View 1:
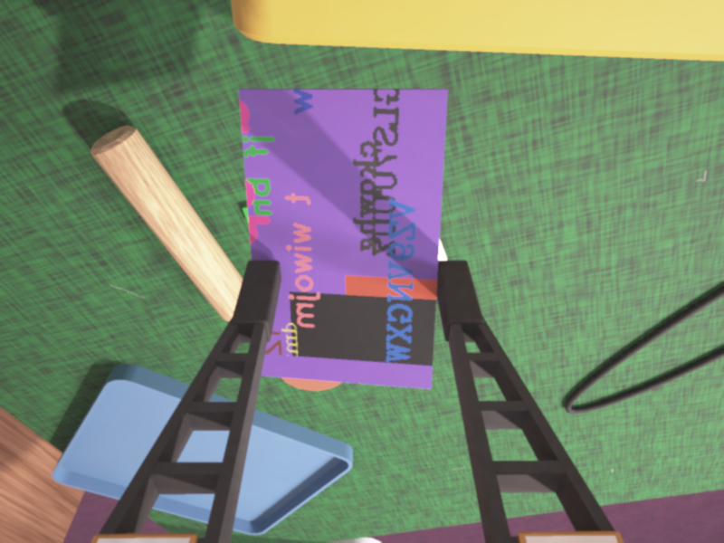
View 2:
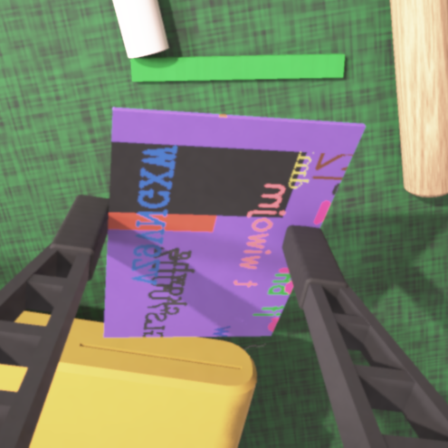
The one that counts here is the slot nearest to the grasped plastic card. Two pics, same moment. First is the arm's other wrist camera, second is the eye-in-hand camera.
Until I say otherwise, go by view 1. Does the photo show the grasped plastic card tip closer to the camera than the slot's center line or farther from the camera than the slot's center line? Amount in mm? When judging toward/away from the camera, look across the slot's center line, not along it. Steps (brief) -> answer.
View 1: tip at (340, 88), slot at (370, 35)
View 2: tip at (189, 335), slot at (161, 356)
Let g be the gap along the axis, d the offset away from view 1's camera, and s the offset to the right in view 1
s ≈ -7.2 mm
In view 1 it looks 12.7 mm out along the axis: 0.96 g - 0.26 d - 0.01 s = 12.7
In view 2 it looks 7.7 mm out along the axis: 0.76 g + 0.64 d - 0.05 s = 7.7
Solving: g = 12.3 mm, d = -3.1 mm
=> closer, 3.1 mm

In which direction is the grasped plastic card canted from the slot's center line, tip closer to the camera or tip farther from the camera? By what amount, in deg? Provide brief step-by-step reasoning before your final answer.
Tip at (340, 88)
50 mm back along its center line: (342, 273)
If it were straight, that would be at (339, 244)
The difference has a component of 37.2 px closer to the camera
At about 2.07 px/mm, that's 37.2 / 2.07 = 18.0 mm
Its back end leans asin(18.0 / 50) = 21° that way, so its tip points farther from the camera
=> farther, 21°

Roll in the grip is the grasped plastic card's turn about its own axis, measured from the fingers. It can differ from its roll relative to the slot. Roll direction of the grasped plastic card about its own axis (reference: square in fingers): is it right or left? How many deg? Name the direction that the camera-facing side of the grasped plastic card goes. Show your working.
Across its tip, its midline runs from (244, 88) to (442, 88)
Square in the fingers, that would run from (240, 88) to (440, 88)
So it's rolled about 8° left
=> left, 8°

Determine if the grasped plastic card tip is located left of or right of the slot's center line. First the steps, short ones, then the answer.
Tip at (340, 88), slot at (370, 35)
Gap along the axis ≈ 12.2 mm
Pushed straight in, it lands at (341, 37)
Its miss has a component of 29.7 px left
Scale that way ≈ 4.14 px/mm
Offset = 29.7 / 4.14 = 7.2 mm
=> left

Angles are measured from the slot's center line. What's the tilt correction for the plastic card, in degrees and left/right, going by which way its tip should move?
2° right

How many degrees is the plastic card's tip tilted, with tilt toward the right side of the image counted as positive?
-2°

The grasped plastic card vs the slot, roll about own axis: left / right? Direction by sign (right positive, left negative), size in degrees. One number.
-8

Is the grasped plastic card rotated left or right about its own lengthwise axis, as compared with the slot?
left
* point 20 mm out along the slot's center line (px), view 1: (367, 114)
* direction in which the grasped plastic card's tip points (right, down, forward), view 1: [0.00, -0.94, -0.33]
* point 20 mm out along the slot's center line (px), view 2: (171, 306)
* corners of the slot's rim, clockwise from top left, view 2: (82, 343), (238, 366), (239, 369), (81, 346)
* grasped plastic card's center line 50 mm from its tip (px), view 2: (215, 231)
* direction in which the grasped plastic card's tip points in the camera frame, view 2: [-0.15, 0.74, 0.66]
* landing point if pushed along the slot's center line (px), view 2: (182, 365)
